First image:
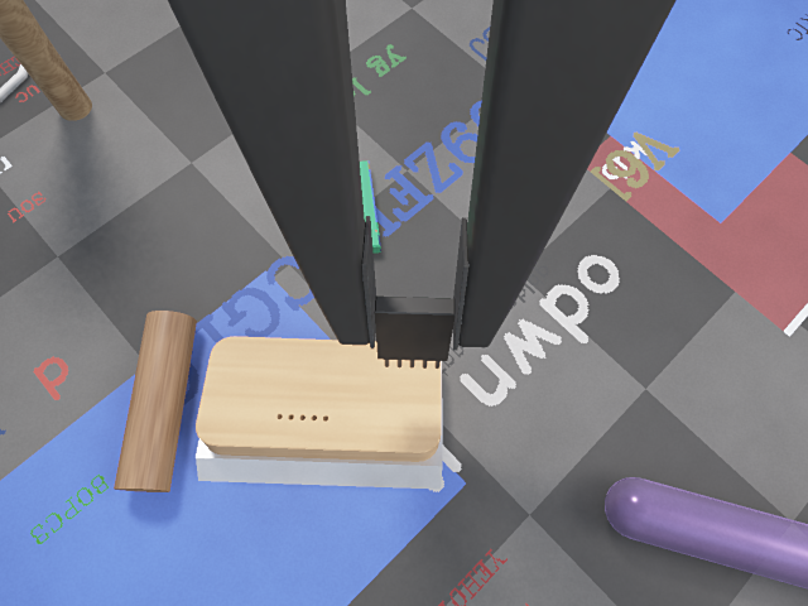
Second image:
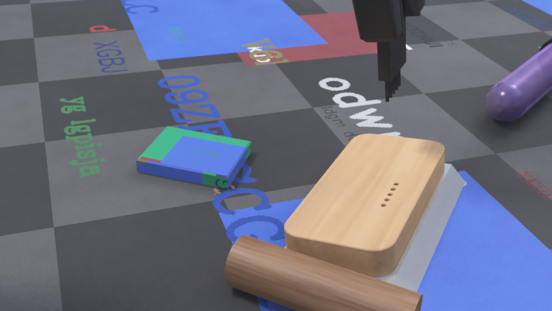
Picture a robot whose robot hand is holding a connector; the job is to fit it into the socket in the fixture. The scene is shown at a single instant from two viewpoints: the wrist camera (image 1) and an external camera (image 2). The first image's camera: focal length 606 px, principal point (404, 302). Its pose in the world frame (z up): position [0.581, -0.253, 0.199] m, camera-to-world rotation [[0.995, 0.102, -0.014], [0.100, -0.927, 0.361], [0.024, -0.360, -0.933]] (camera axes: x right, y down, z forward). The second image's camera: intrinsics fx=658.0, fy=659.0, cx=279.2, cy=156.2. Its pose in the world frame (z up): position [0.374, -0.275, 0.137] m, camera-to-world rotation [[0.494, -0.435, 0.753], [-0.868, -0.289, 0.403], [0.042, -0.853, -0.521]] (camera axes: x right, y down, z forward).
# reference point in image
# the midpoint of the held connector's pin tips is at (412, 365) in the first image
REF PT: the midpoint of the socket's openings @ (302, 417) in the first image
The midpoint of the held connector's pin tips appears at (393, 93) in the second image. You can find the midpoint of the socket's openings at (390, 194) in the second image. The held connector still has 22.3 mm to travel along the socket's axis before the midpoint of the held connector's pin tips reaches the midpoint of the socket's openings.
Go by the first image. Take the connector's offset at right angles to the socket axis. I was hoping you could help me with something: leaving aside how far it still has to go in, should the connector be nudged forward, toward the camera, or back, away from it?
forward

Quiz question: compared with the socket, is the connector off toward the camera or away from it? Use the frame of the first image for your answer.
Away from it

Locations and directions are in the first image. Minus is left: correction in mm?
-33.1 mm

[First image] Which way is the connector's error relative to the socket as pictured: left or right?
Right

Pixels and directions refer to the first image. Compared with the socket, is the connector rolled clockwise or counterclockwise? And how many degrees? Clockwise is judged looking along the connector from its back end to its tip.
0°
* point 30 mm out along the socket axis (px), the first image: (289, 378)
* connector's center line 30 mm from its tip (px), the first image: (414, 313)
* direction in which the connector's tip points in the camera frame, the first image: [-0.01, 0.50, 0.87]
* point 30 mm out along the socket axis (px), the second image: (388, 111)
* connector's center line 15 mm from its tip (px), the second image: (392, 53)
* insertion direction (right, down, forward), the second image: [0.10, 0.88, 0.46]
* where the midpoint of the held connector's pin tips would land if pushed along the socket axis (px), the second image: (394, 148)
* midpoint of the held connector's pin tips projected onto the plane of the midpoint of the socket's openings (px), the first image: (409, 395)
